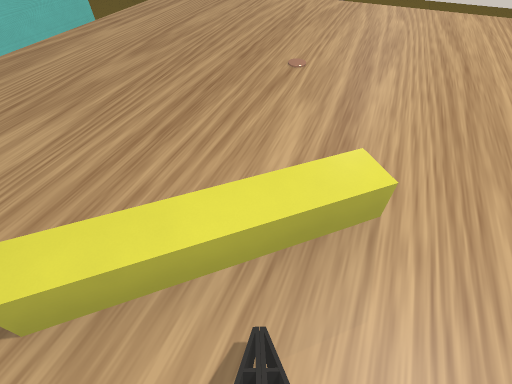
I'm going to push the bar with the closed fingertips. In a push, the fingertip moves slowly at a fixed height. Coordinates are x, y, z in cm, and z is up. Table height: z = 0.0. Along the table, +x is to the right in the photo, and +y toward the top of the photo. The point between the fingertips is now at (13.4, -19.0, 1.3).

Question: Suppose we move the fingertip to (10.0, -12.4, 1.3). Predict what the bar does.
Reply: It slides, and turns clockwise by about 20° (seen from above).
